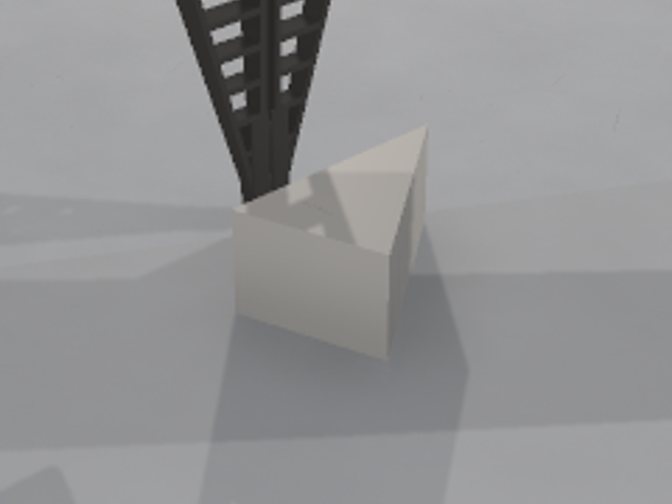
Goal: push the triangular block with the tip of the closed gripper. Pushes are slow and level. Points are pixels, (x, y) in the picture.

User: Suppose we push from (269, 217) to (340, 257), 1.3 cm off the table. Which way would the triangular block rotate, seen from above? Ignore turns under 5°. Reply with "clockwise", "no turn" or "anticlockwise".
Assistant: no turn
